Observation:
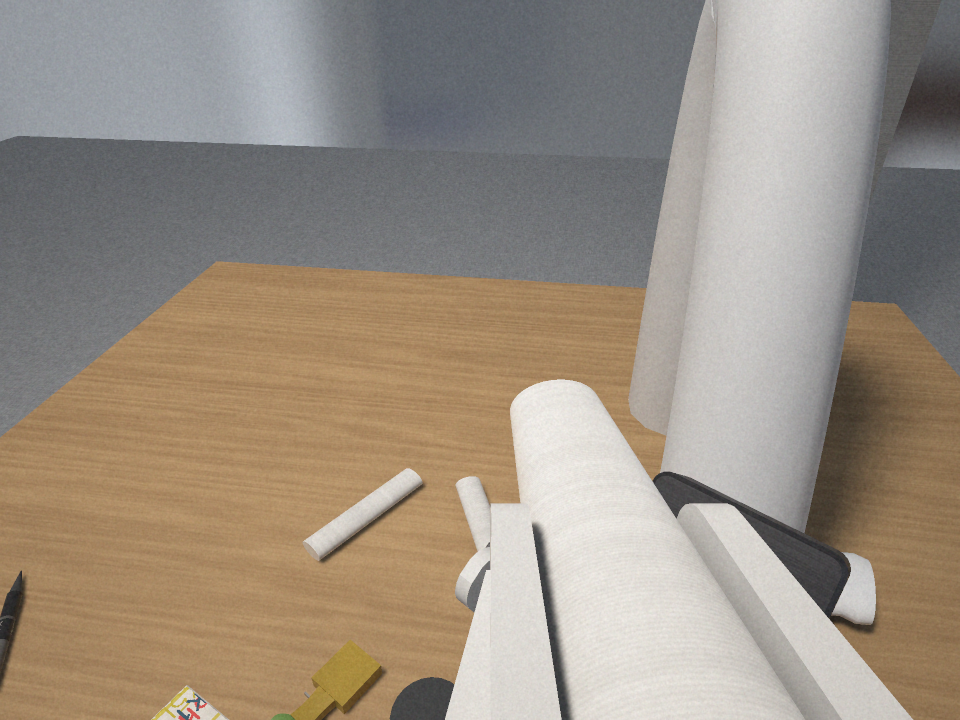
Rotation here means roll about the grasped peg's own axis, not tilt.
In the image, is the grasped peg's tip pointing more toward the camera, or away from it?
away
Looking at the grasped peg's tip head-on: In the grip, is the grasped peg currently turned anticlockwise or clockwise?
clockwise
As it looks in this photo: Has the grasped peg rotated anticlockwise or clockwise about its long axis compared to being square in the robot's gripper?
anticlockwise
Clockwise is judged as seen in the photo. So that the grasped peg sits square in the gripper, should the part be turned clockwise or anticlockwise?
clockwise
